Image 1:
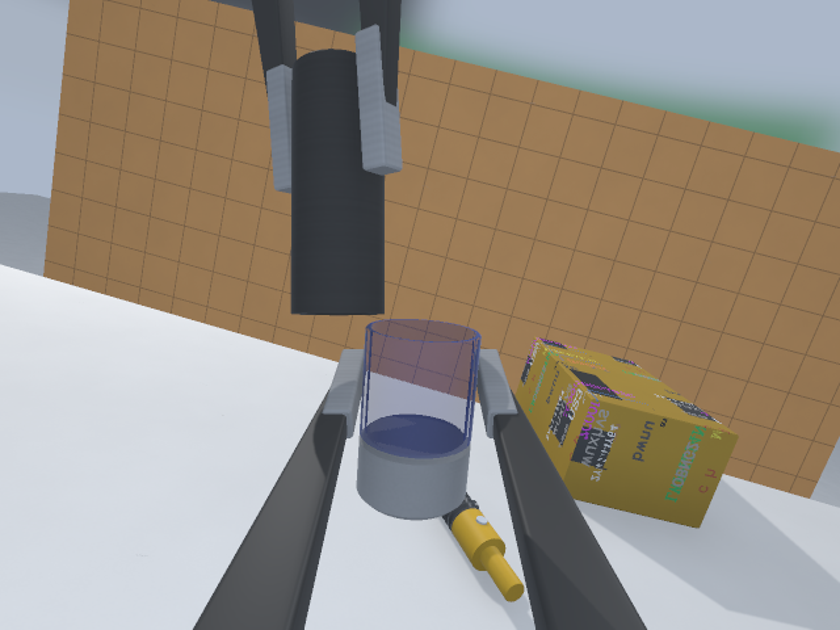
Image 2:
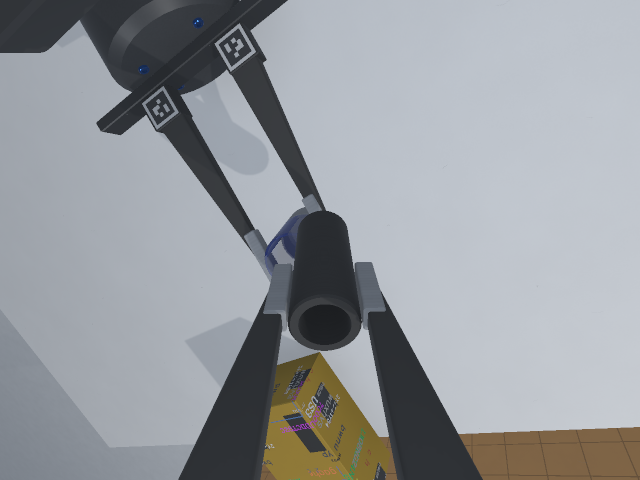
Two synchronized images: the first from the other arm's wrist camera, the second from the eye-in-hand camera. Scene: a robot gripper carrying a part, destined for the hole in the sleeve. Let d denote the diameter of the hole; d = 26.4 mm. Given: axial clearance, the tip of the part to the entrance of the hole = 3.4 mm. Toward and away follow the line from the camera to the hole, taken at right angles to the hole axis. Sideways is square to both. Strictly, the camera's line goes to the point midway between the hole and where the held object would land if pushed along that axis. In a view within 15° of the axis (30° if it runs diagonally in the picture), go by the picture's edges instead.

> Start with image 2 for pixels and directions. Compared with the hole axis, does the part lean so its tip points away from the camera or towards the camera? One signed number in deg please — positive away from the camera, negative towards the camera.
-2
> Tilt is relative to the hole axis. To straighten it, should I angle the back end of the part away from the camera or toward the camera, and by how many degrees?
Toward the camera, 2 degrees
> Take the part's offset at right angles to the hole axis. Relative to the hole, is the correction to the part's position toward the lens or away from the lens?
Away from the lens
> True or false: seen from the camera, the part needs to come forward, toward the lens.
False
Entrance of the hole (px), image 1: (423, 329)
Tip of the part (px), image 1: (338, 313)
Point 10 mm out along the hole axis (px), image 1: (426, 289)
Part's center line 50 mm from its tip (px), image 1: (338, 104)
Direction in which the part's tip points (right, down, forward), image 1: [0.00, 1.00, -0.03]
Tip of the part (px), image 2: (322, 233)
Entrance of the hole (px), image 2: (294, 262)
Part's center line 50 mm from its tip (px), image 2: (324, 308)
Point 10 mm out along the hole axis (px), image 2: (289, 271)
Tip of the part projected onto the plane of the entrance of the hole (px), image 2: (323, 230)
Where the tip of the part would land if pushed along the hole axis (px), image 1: (337, 328)
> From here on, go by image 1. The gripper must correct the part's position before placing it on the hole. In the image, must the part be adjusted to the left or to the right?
To the right
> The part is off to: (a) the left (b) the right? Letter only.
a
